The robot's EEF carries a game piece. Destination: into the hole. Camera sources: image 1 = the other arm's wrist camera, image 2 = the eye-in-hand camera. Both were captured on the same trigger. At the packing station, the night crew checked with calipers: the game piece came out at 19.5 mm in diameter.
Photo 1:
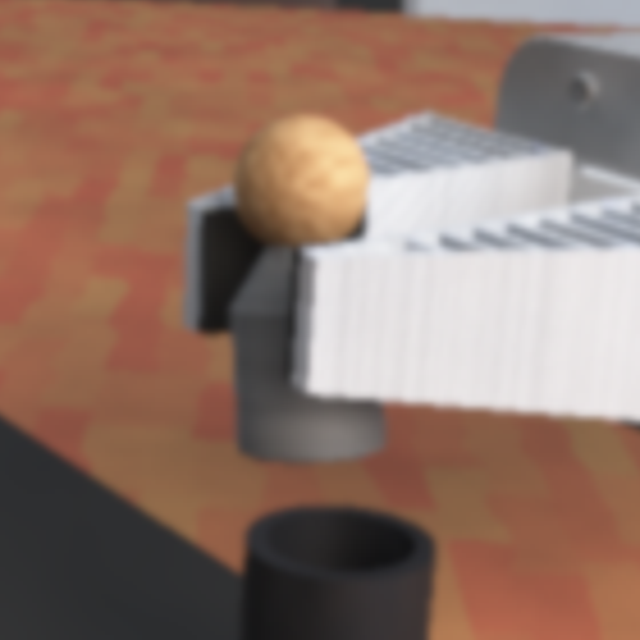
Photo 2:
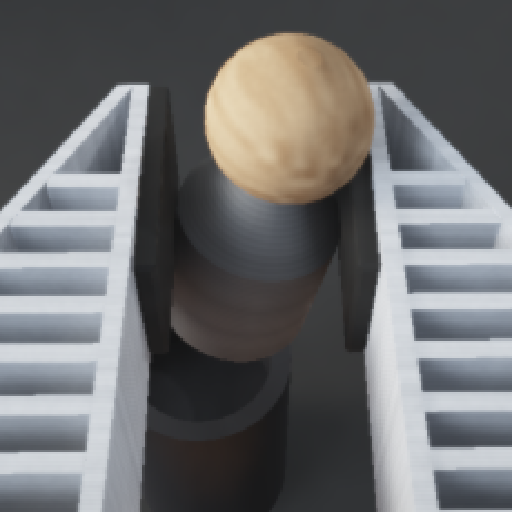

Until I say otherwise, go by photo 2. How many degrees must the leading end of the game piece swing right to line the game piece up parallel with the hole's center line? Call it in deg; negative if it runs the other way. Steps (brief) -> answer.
Leading end at (233, 297)
30 mm back along its center line: (281, 147)
If it were straight, that would be at (227, 142)
The difference has a component of 53.8 px right
At about 9.4 px/mm, that's 53.8 / 9.4 = 5.7 mm
Its rear end leans asin(5.7 / 30) = 11° that way, so its leading end points left
Final answer: +11
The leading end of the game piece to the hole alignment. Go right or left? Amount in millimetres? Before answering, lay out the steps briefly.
Leading end at (233, 297), hole at (201, 356)
Gap along the axis ≈ 11.4 mm
Pushed straight in, it lands at (235, 341)
Its miss has a component of 35.8 px right
Scale that way ≈ 7.11 px/mm
Offset = 35.8 / 7.11 = 5.0 mm
Final answer: 5.0 mm left
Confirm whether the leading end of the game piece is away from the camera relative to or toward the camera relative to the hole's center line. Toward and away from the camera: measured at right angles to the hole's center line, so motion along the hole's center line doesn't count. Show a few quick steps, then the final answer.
Photo 2: leading end at (233, 297), hole at (201, 356)
Photo 1: leading end at (311, 449), hole at (341, 540)
Let g be the gap along the axis, d the offset away from photo 2's camera, and s the offset to the right in photo 2
s ≈ 5.0 mm
In photo 2 it looks 7.1 mm out along the axis: 0.49 g + 0.87 d - 0.03 s = 7.1
In photo 1 it looks 11.5 mm out along the axis: 0.92 g - 0.25 d + 0.3 s = 11.5
Solving: g = 11.4 mm, d = 1.9 mm
Final answer: Away
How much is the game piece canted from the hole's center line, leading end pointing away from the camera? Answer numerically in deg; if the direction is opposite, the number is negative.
+1
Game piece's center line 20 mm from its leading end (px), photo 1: (305, 296)
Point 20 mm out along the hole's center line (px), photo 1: (351, 395)
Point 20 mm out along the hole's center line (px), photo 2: (192, 275)
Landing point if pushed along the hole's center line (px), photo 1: (306, 530)
